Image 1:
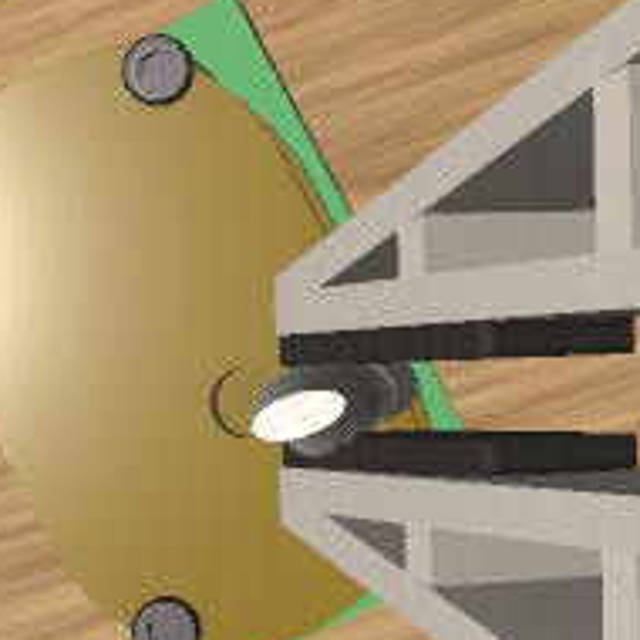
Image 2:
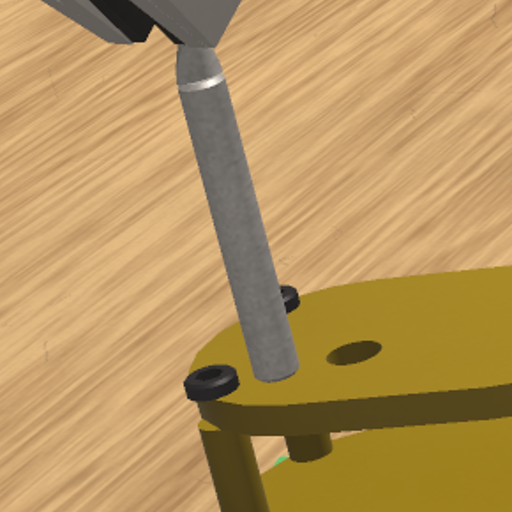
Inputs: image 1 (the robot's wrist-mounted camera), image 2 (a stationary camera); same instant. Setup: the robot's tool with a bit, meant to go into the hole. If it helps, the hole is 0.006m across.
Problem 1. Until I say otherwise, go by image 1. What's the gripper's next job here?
Shift the bit 11.4 mm left and 1.4 mm down in the image. Then guide it straight in.
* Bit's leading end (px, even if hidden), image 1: [388, 386]
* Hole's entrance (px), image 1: [247, 402]
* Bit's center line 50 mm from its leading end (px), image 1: [333, 403]
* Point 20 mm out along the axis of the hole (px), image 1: [212, 407]
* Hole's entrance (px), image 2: [353, 353]
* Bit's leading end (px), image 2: [278, 374]
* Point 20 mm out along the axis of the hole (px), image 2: [310, 172]
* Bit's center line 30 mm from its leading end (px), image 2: [204, 93]
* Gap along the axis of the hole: 3.0 mm
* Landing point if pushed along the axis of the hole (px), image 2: [284, 401]
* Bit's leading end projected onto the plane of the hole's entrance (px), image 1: [390, 385]
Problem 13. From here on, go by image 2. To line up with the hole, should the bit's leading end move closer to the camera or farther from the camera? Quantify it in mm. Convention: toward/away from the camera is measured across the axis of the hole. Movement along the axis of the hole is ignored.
Farther, 8.2 mm
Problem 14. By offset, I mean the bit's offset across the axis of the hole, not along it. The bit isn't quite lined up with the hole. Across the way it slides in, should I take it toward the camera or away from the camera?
away
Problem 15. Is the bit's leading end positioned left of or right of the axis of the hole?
Left
